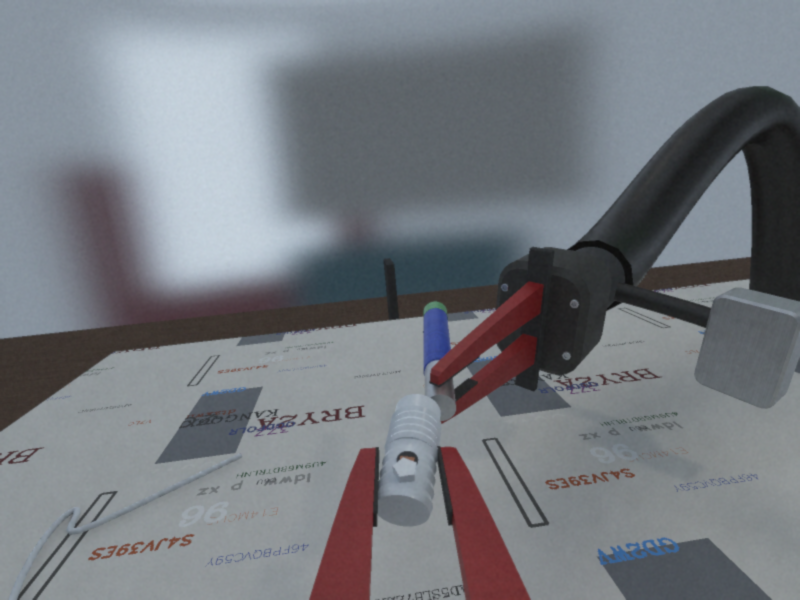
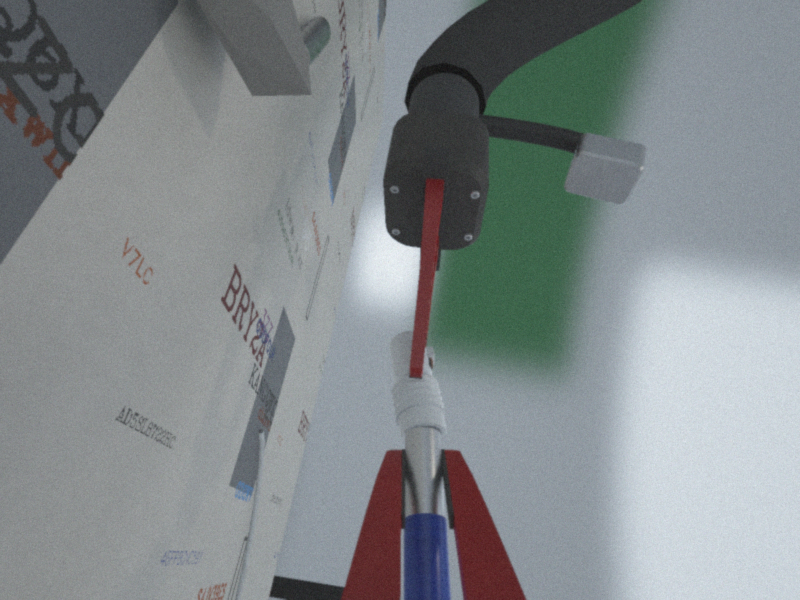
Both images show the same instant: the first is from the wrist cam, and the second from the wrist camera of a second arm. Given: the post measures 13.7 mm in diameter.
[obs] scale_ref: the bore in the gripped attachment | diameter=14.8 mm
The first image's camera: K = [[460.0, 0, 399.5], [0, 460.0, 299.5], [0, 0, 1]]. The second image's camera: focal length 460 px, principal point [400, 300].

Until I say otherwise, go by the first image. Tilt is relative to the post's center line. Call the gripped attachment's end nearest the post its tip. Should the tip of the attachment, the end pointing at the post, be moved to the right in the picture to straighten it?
No

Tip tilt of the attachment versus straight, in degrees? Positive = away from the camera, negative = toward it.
-8°

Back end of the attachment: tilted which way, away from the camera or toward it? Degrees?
Away from the camera, 8°

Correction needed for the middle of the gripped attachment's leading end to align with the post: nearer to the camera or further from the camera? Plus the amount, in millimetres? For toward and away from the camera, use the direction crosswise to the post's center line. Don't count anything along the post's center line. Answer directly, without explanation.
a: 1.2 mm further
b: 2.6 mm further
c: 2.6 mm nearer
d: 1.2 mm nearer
a

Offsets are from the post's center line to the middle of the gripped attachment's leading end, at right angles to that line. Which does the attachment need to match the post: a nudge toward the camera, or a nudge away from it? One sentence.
It needs a nudge away from the camera.

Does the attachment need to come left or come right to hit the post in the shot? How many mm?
Right, 9.6 mm
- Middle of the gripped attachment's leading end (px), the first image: [418, 410]
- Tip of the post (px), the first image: [440, 407]
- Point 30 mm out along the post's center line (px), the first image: [442, 454]
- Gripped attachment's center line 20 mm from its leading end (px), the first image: [412, 446]
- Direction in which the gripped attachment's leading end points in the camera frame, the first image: [0.15, -0.49, 0.86]
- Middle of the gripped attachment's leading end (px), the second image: [424, 435]
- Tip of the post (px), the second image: [422, 434]
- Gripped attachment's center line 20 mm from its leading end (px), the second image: [416, 393]
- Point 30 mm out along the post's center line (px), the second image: [420, 367]
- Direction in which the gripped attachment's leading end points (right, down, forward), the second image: [0.14, 0.71, -0.70]
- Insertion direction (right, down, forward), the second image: [0.00, 0.78, -0.63]
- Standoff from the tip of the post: 3.8 mm
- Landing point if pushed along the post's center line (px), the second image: [424, 444]
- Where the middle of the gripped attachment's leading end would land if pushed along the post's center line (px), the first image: [418, 405]

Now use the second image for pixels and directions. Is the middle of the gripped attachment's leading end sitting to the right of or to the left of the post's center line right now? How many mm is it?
0.5 mm right
